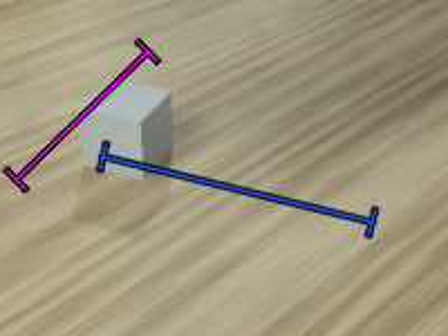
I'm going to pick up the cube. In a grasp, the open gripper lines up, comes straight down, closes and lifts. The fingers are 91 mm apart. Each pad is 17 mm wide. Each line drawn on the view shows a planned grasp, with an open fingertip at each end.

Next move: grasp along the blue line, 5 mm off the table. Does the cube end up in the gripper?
No
